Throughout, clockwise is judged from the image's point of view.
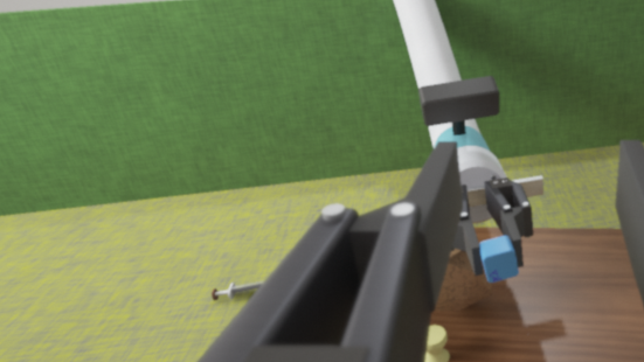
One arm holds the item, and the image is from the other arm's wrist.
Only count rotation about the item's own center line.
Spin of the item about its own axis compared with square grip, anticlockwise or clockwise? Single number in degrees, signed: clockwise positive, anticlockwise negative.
-6
